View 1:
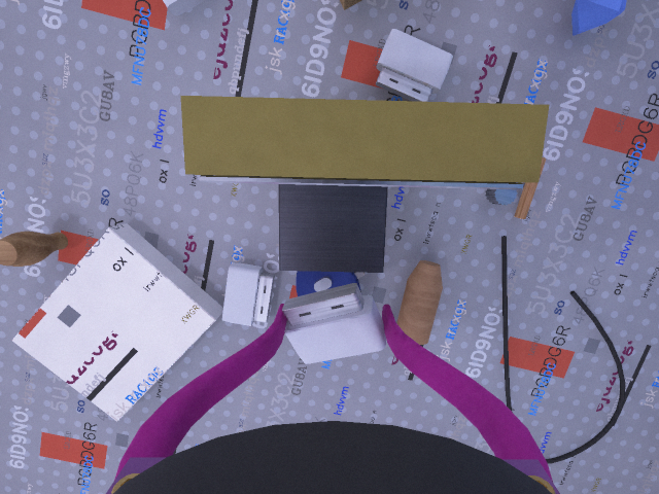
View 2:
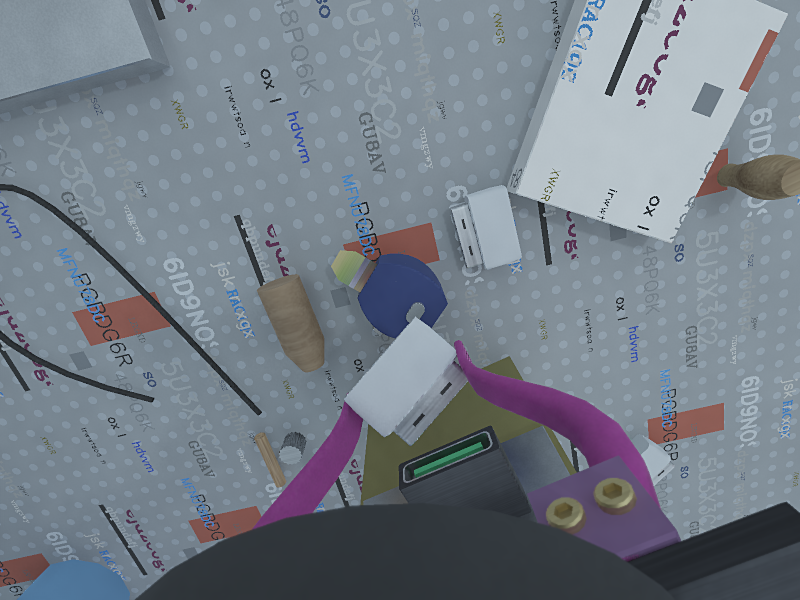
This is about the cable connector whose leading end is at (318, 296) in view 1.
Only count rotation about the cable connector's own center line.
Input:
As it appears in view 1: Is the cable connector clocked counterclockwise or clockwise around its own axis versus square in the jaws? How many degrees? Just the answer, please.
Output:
8.5 degrees clockwise
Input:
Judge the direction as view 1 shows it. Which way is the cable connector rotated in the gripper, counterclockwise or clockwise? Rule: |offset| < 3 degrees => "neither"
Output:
Clockwise
